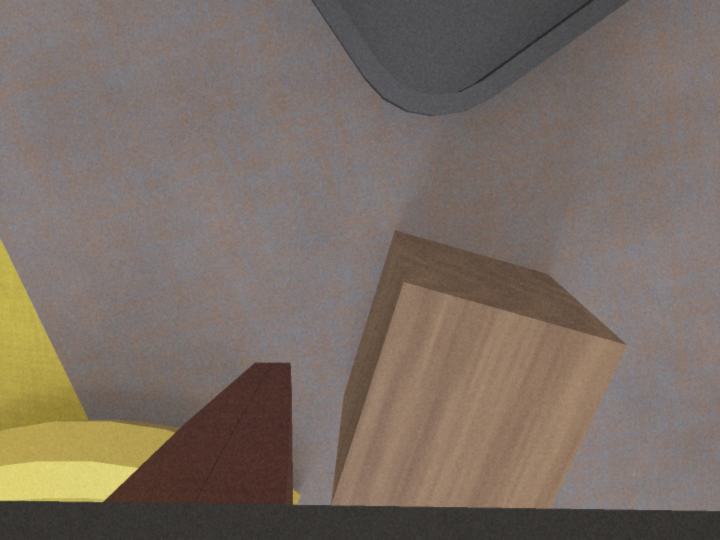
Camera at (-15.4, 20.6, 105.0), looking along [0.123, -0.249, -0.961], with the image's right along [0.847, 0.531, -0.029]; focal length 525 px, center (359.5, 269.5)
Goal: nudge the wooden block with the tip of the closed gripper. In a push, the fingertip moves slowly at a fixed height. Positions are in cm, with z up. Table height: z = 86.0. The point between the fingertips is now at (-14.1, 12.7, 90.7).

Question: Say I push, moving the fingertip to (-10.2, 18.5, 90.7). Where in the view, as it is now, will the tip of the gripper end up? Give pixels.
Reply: (490, 283)

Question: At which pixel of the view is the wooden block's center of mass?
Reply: (453, 375)

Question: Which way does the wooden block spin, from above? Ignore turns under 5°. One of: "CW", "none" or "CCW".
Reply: CW

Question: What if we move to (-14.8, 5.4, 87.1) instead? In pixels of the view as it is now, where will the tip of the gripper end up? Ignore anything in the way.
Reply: (184, 460)

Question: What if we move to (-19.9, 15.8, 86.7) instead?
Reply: (193, 169)
